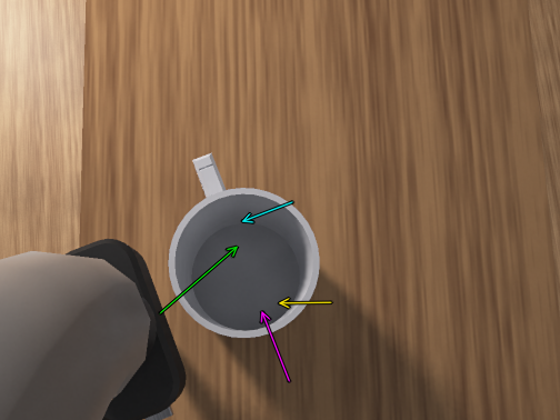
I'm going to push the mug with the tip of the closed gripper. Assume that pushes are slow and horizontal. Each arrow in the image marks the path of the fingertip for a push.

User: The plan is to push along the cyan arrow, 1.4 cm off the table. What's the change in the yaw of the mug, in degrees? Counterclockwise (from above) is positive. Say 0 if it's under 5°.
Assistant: 20
